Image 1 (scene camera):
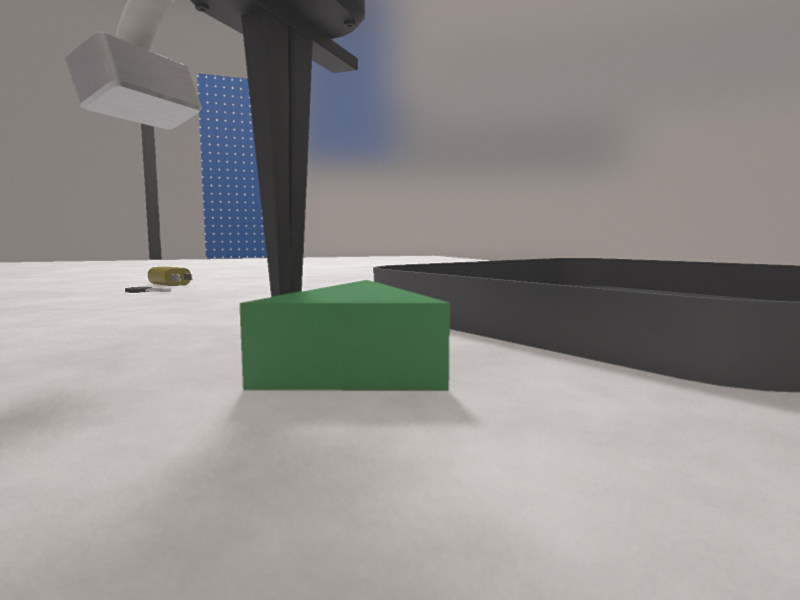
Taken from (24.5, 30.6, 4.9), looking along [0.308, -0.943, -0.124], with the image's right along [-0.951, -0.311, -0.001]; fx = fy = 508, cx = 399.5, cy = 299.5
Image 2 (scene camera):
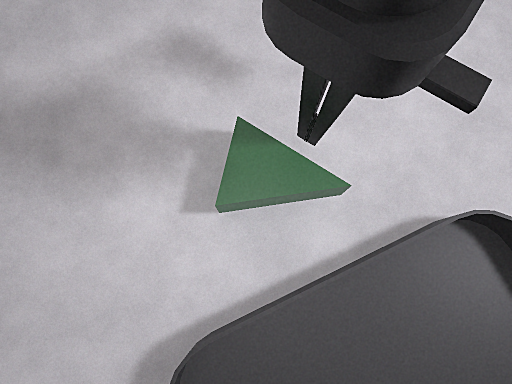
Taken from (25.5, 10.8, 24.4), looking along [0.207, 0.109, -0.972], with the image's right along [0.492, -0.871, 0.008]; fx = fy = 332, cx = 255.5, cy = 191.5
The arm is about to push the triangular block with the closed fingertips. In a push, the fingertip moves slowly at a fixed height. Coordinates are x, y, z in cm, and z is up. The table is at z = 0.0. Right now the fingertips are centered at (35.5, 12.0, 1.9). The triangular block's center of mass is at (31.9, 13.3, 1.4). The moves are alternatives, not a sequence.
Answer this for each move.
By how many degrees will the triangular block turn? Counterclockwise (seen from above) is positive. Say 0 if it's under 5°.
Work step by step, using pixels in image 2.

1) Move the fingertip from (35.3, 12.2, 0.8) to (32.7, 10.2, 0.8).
Center of mass: (267, 173)
Path: (300, 146) to (308, 187)
Looking along the push, its line passes 2.9 cm left of the center of mass.
Pushing on the left turns it clockwise.
Answer: -19

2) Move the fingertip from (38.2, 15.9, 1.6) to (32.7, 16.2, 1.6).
Center of mass: (267, 173)
Path: (277, 89) to (237, 145)
Looking along the push, its line passes 3.0 cm right of the center of mass.
Pushing on the right turns it counterclockwise.
Answer: 18

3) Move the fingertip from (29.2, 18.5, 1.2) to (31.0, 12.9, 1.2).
Center of mass: (267, 173)
Path: (186, 172) to (265, 188)
Looking along the push, its line passes 1.1 cm right of the center of mass.
Pushing on the right turns it counterclockwise.
Answer: 29
